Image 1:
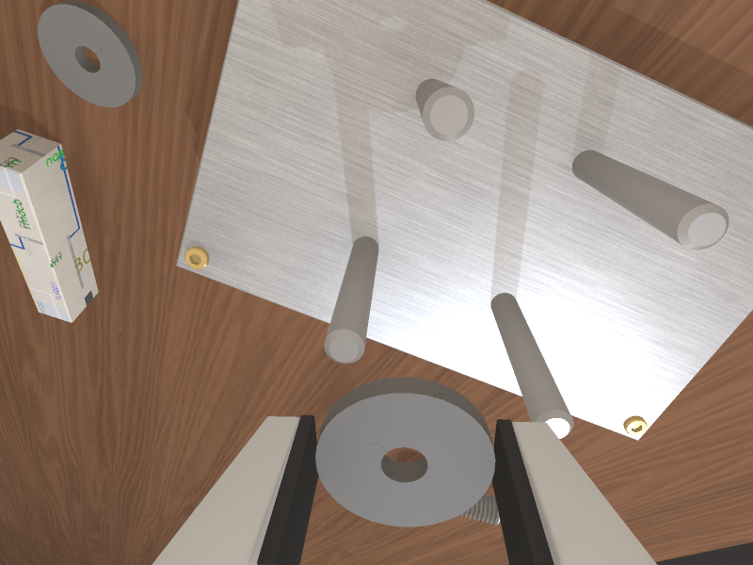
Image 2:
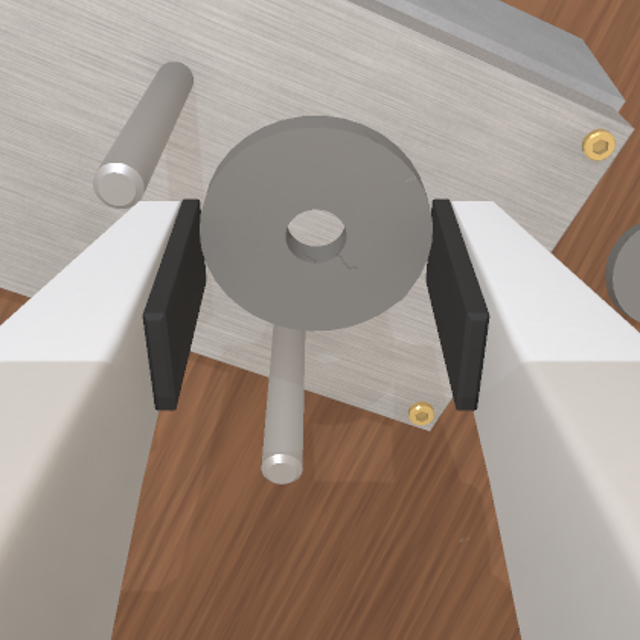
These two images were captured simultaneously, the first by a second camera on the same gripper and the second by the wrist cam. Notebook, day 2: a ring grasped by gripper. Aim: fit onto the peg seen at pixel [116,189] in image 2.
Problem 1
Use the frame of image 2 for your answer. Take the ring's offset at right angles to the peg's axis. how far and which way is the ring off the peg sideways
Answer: 26.5 mm right
